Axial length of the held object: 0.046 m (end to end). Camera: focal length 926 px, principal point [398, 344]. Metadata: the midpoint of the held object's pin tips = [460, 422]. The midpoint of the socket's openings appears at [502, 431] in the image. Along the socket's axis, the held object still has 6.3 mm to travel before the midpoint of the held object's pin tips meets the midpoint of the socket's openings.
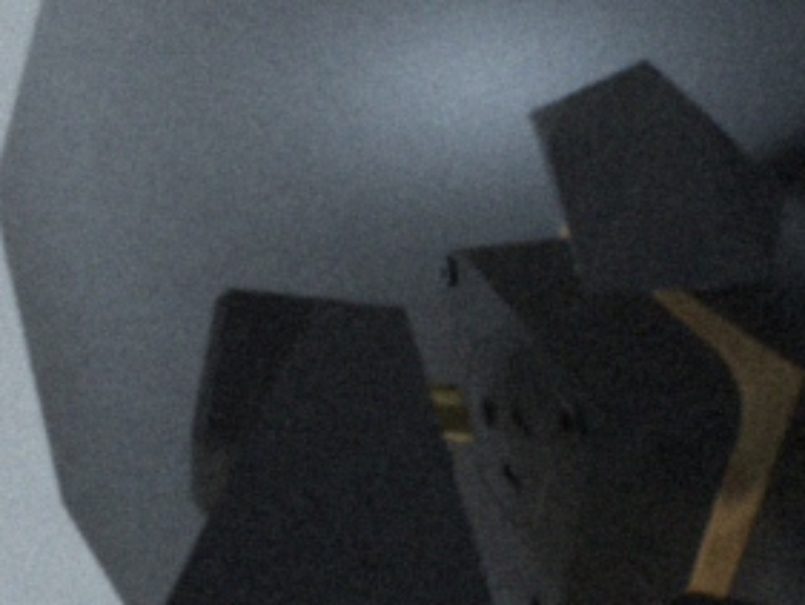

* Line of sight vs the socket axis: 66°
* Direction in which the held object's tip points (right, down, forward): [0.99, 0.11, 0.12]
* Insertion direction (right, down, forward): [0.94, -0.14, 0.32]
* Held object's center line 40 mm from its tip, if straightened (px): [240, 463]
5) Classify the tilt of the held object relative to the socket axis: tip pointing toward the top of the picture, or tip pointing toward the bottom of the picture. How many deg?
Down, 16°
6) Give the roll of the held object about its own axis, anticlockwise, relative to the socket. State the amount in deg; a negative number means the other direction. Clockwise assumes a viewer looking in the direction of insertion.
-15
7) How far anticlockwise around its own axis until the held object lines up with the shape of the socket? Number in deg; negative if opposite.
15
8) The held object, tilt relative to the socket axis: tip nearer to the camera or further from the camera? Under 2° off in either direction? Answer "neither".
Nearer
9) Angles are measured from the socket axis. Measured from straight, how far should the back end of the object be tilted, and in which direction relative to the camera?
10°, toward the camera
